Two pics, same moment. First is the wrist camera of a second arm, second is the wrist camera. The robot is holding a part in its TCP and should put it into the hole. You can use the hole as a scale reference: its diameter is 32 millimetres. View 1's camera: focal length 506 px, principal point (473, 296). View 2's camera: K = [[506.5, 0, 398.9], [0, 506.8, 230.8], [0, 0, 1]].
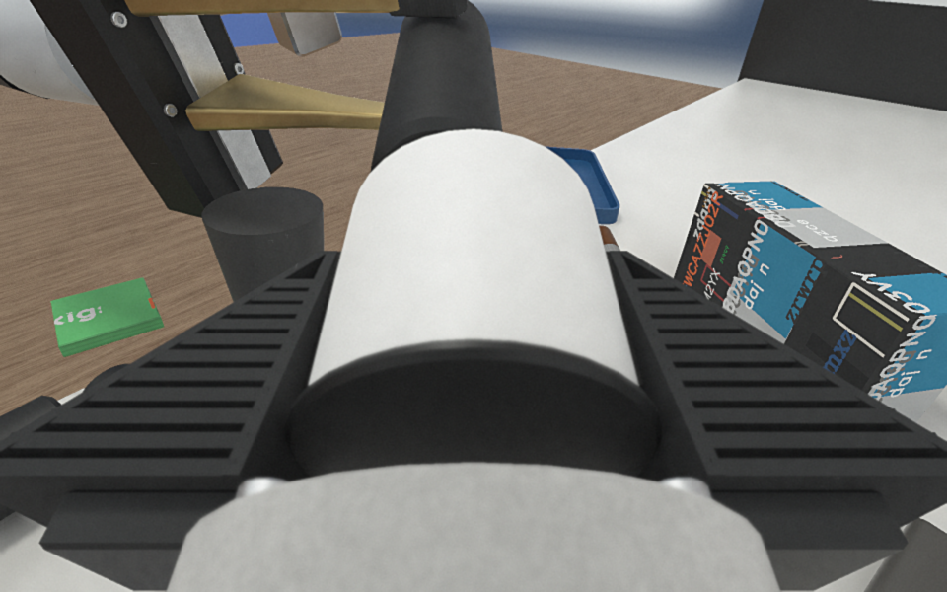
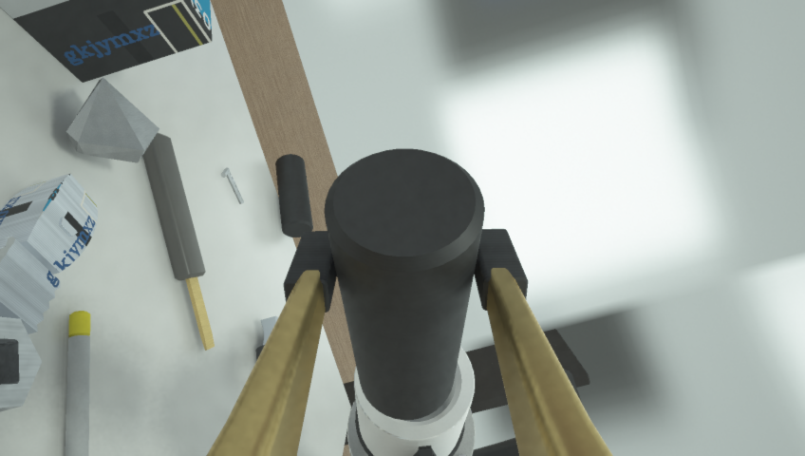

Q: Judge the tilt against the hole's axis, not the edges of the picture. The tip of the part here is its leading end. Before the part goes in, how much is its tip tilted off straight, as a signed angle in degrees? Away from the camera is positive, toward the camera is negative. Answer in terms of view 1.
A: -2°
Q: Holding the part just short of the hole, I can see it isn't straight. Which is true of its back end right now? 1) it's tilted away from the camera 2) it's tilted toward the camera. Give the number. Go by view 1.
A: 1
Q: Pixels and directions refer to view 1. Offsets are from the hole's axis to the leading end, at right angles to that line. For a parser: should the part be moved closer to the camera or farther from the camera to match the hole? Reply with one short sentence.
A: It should be moved closer to the camera.
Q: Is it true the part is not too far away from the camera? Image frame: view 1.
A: No
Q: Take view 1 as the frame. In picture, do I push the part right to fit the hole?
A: Yes
